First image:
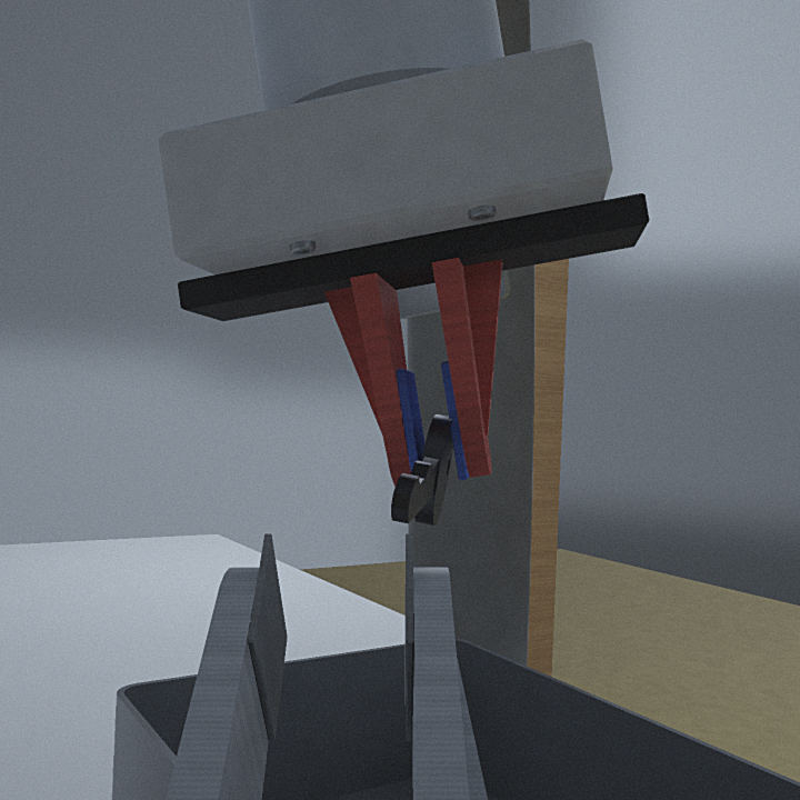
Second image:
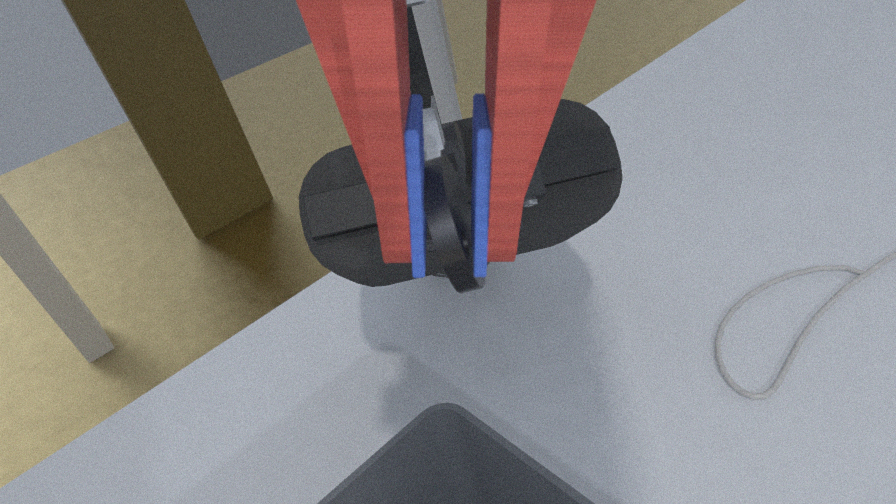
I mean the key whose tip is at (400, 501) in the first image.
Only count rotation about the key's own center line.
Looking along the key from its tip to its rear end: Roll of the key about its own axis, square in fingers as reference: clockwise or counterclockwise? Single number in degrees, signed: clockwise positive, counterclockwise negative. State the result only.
18.7
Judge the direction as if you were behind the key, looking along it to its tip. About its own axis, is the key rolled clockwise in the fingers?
no
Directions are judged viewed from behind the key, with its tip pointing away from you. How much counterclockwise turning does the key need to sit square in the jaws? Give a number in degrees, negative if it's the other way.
-18.7
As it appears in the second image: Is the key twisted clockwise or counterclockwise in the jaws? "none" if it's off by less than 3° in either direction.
counterclockwise
